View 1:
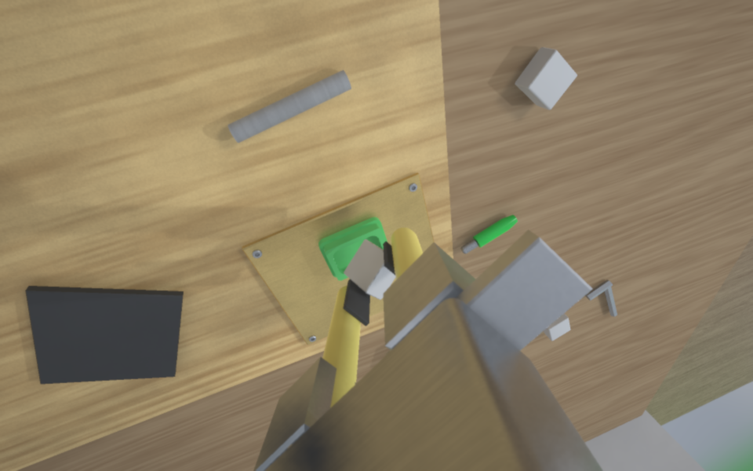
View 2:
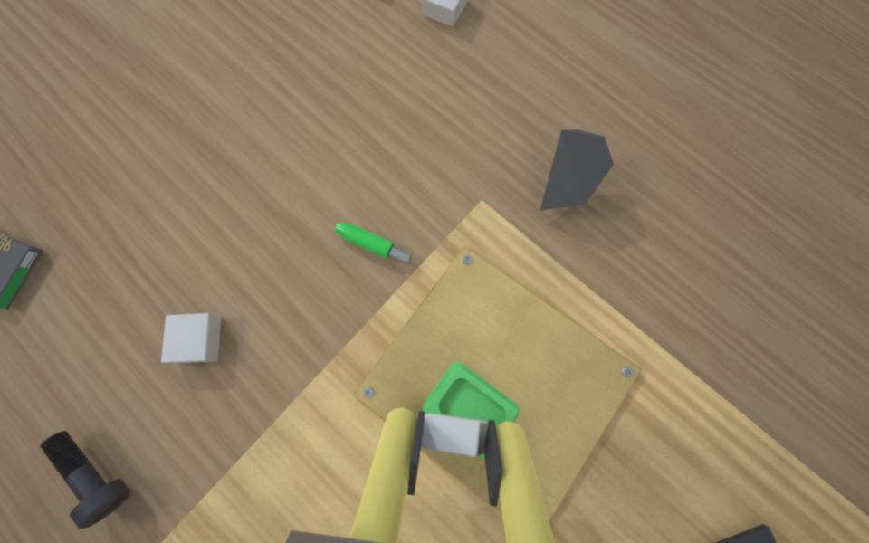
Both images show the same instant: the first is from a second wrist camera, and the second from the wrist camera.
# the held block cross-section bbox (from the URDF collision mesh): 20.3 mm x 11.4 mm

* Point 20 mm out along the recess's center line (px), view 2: (476, 415)
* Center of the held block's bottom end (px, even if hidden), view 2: (463, 433)
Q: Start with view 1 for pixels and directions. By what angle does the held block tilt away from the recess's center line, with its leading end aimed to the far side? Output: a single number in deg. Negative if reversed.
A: 4
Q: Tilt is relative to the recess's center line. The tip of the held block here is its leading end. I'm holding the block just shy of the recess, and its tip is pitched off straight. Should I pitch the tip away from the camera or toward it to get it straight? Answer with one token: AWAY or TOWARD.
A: TOWARD
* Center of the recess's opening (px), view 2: (472, 410)
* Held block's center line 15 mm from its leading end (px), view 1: (377, 272)
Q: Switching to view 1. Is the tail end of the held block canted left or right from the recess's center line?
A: Right
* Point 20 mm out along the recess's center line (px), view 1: (369, 278)
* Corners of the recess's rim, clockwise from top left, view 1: (330, 253), (377, 233), (385, 257), (341, 276)
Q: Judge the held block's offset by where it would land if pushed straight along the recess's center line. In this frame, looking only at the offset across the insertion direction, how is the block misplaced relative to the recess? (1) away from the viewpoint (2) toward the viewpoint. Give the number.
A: 2
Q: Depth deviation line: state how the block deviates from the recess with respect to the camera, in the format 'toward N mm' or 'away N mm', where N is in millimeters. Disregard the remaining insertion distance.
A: toward 8.7 mm
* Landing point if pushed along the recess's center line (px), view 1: (353, 244)
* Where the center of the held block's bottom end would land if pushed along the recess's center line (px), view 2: (461, 428)
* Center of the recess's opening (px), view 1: (359, 255)
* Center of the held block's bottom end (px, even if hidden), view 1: (361, 259)
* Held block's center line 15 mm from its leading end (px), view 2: (454, 434)
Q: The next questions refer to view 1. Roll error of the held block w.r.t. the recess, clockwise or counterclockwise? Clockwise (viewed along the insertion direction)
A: Counterclockwise
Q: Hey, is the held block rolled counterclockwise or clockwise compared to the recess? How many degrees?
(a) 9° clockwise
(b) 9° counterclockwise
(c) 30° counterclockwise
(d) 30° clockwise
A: c
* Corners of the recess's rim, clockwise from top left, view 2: (459, 373), (510, 412), (486, 448), (434, 408)
